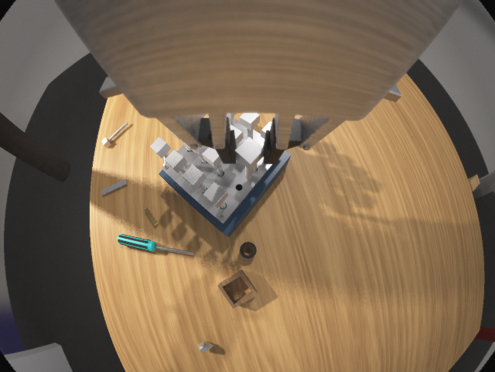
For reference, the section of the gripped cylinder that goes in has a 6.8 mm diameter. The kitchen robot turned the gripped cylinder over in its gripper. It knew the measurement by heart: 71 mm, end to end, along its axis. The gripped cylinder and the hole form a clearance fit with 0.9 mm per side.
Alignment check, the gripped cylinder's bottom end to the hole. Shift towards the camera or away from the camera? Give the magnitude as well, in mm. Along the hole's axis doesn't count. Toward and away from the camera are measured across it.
towards, 2 mm

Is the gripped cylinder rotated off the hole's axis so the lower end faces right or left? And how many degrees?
left, 1°

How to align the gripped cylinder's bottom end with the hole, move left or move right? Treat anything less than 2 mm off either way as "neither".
left

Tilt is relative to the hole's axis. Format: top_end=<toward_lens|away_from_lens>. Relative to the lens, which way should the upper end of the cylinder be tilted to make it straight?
top_end=away_from_lens
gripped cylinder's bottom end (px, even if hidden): [248, 176]
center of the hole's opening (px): [239, 187]
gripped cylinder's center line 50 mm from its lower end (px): [249, 160]
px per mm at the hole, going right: 0.8
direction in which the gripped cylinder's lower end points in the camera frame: [0.00, 0.22, 0.97]

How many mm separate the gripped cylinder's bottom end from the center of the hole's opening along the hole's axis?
Unclear at this size: about 8 to 32 mm. A closer look would settle it.
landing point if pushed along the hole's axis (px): [249, 184]
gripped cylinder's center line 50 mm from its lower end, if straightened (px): [247, 154]
